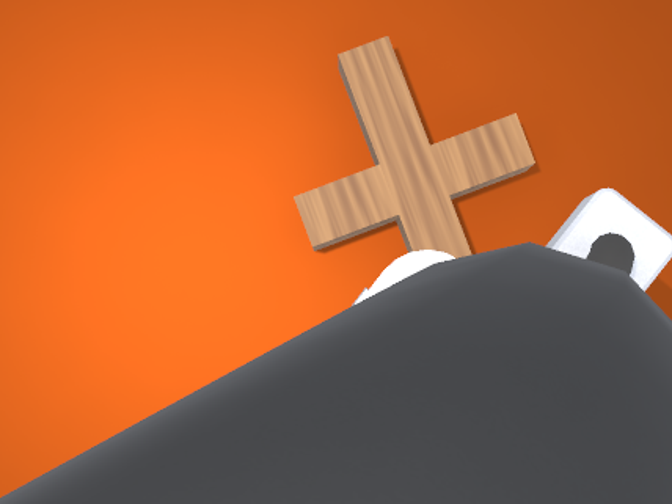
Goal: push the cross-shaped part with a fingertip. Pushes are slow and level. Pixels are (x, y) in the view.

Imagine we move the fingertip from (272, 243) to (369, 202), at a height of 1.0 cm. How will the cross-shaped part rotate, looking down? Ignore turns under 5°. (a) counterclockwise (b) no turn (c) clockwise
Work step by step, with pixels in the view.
In the view, it goes mostly right.
The center of mass is at (412, 183).
The push's line passes through the center of mass.
Pushing right, through the center of mass, slides it with almost no turn.
Answer: b
